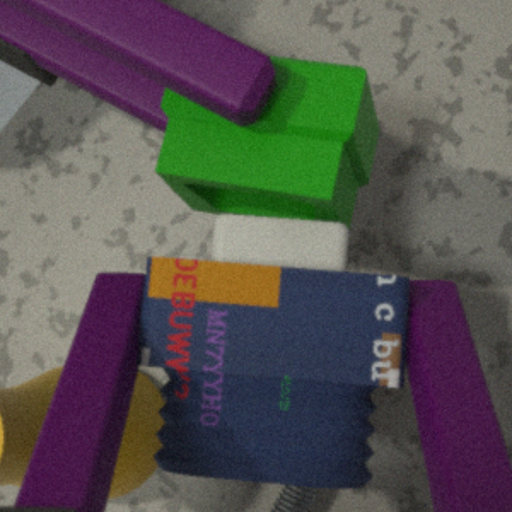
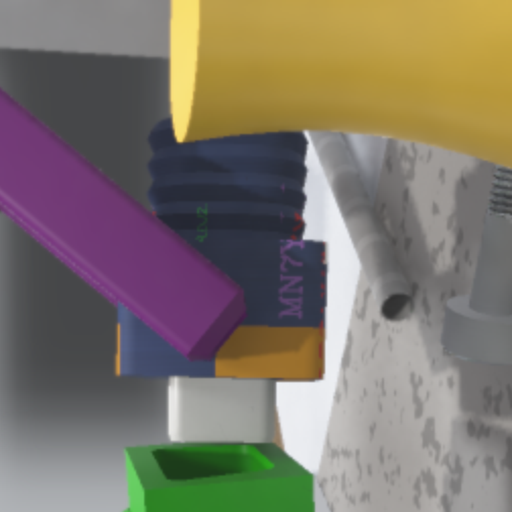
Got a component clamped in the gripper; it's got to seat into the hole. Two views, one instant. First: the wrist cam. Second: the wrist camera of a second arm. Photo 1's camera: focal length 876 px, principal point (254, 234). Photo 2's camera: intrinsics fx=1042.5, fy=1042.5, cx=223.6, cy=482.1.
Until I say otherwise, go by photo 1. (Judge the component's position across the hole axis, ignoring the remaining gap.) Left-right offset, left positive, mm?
-5.6 mm
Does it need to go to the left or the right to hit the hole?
left
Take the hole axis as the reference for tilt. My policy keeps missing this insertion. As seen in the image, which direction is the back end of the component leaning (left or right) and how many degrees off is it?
Right, 8 degrees
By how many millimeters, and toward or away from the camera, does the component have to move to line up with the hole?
1.5 mm toward the camera.
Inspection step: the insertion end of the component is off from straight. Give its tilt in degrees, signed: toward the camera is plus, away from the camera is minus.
3°
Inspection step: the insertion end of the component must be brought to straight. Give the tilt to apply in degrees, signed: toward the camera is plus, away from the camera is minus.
-3°
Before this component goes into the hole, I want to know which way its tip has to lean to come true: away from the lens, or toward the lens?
Away from the lens
